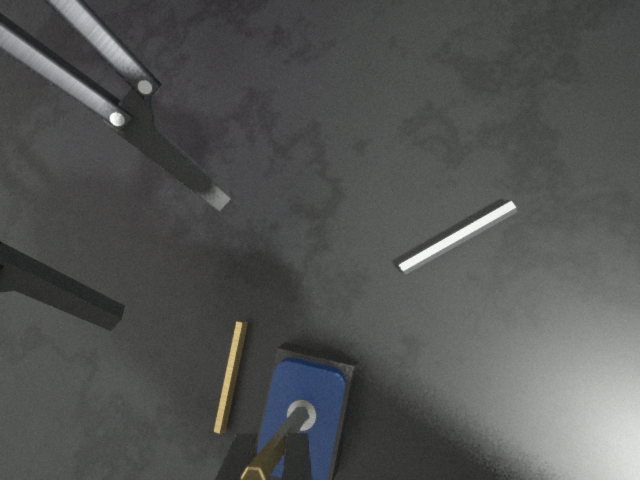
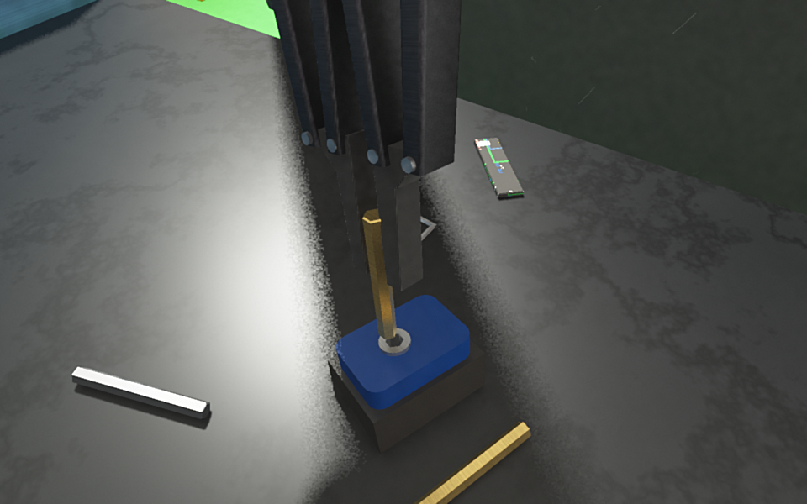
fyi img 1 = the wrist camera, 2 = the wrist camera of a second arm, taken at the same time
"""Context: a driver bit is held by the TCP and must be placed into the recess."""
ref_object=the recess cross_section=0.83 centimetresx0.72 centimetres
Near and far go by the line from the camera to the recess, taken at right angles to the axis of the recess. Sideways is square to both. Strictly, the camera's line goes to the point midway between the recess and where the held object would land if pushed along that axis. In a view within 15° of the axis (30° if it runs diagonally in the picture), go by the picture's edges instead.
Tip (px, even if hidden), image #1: (301, 414)
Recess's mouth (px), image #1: (301, 415)
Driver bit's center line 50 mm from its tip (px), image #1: (268, 459)
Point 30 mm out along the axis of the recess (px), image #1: (291, 440)
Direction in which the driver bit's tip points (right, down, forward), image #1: [0.17, 0.16, 0.97]
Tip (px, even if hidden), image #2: (387, 333)
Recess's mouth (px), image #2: (394, 340)
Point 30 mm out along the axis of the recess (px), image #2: (386, 290)
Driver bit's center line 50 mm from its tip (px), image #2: (377, 247)
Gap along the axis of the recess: 6 mm
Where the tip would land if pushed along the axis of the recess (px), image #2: (389, 343)
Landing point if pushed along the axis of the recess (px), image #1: (302, 409)

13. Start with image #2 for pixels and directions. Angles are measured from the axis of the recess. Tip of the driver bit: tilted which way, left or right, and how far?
2° to the left

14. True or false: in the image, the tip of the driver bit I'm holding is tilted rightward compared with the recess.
False

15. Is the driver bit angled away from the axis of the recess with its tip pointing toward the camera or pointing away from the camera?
Away

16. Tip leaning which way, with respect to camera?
Away from the camera.

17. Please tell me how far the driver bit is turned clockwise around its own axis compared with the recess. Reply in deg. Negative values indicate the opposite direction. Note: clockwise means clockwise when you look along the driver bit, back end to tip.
-11

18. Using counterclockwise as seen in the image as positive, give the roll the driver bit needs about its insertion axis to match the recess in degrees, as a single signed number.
-11

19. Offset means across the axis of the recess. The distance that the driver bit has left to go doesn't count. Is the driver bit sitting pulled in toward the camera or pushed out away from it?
Pulled in toward the camera, 1 mm.
